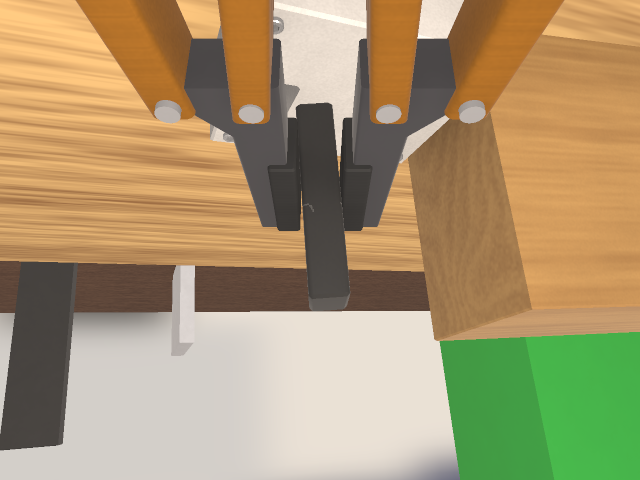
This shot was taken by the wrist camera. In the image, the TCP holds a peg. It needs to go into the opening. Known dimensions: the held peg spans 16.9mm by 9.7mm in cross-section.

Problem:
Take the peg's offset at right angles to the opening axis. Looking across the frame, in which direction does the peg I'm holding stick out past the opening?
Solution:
To the right.
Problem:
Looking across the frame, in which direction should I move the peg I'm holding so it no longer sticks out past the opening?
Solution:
To the left.
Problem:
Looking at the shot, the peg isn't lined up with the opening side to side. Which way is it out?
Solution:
Right
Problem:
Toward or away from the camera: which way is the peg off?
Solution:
Toward the camera
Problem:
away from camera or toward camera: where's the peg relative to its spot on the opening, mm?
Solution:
toward camera, 4.4 mm
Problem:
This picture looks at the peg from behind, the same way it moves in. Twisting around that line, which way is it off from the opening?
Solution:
Counterclockwise.
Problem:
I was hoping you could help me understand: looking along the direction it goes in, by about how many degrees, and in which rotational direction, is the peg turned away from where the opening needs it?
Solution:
20.7° counterclockwise
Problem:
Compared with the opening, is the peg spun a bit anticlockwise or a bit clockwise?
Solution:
anticlockwise
